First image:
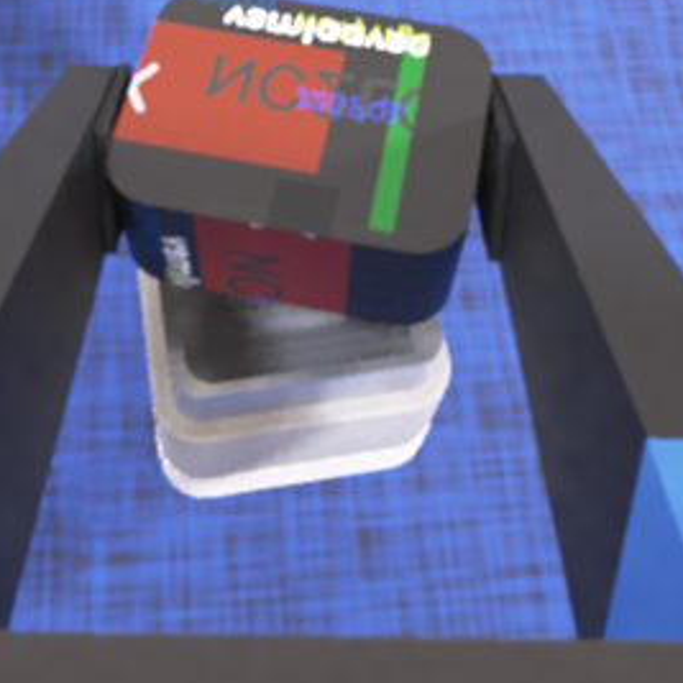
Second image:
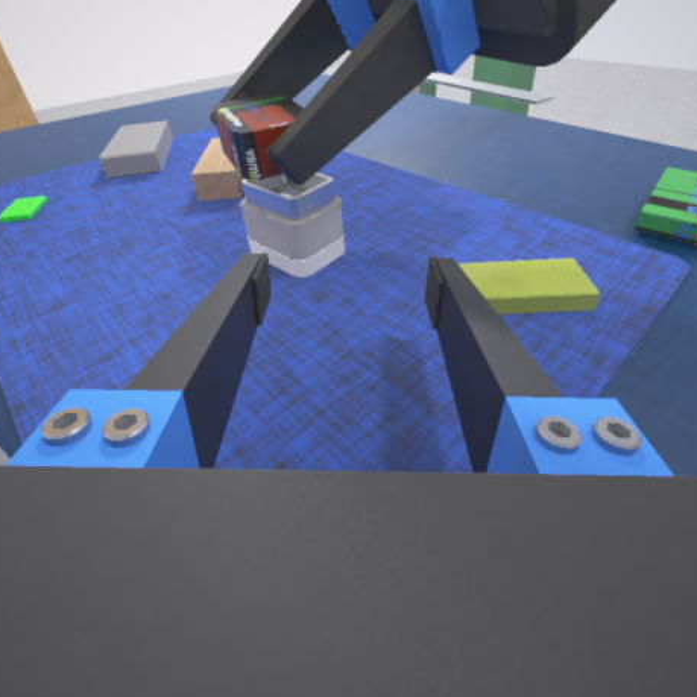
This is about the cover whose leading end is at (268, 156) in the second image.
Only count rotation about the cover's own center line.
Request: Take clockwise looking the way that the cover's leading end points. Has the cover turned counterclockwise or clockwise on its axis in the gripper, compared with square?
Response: Clockwise
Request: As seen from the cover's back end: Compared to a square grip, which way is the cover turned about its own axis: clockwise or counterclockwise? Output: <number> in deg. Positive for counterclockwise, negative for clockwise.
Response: -11
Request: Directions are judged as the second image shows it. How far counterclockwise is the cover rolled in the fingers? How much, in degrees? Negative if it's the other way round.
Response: -11
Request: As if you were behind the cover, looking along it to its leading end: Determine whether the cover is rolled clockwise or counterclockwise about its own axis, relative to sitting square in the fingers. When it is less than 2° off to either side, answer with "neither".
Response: Clockwise
